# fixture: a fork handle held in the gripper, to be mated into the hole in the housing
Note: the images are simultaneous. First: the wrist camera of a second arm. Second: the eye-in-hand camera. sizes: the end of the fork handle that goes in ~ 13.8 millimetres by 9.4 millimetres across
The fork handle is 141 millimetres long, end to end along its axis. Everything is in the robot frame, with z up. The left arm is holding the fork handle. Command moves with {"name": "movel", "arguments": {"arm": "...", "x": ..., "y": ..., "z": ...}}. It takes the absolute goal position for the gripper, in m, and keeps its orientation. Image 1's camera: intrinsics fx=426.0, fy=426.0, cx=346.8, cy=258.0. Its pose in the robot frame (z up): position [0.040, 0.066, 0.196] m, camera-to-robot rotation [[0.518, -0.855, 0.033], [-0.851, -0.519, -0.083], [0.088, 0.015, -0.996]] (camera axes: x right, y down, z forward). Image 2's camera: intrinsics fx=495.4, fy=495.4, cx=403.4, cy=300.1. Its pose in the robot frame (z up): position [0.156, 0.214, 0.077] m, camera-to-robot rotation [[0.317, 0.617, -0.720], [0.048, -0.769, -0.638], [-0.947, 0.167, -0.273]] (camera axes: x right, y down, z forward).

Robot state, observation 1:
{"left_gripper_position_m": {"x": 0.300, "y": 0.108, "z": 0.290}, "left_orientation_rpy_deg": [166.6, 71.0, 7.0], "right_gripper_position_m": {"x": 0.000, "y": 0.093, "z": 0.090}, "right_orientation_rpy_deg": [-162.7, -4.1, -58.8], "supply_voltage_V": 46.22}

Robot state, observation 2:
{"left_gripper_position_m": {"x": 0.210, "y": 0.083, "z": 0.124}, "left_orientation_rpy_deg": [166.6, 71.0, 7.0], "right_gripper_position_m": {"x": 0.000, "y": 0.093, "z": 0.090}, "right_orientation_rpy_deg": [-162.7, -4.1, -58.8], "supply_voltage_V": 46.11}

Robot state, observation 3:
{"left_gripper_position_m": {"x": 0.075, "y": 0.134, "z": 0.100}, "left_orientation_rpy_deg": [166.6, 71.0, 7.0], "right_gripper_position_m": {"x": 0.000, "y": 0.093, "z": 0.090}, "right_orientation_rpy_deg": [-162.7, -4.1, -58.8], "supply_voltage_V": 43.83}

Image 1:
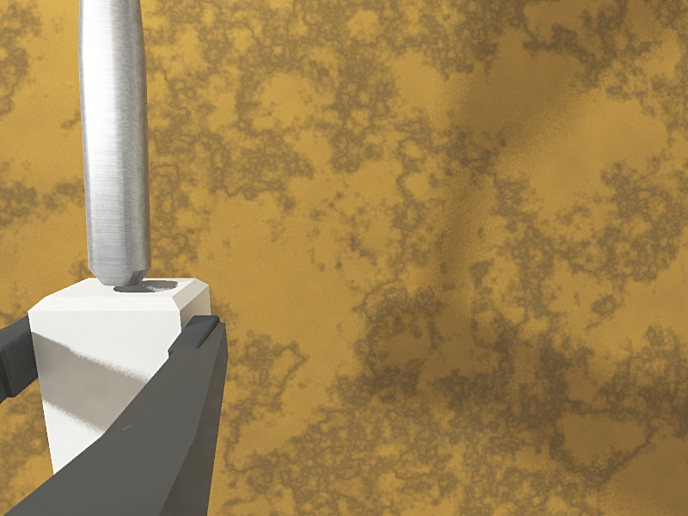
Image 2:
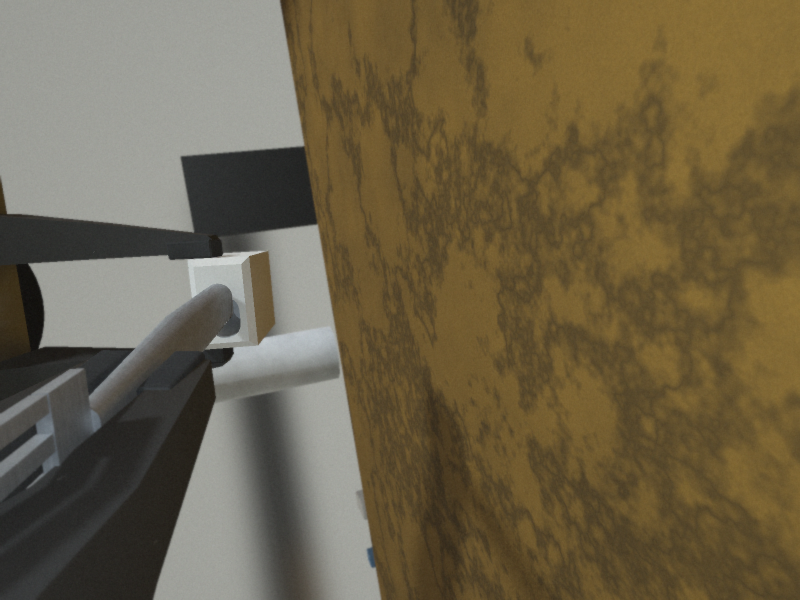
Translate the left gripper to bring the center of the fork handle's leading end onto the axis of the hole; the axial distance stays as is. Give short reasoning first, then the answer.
Now at {"x": 0.075, "y": 0.134, "z": 0.100}
Move by {"x": 0.003, "y": -0.005, "z": 0.000}
x: 0.075 + 0.003 = 0.078
y: 0.134 - 0.005 = 0.129
z: 0.100 + 0.000 = 0.100
So: {"name": "movel", "arguments": {"arm": "left", "x": 0.078, "y": 0.129, "z": 0.100}}
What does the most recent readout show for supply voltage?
43.83 V
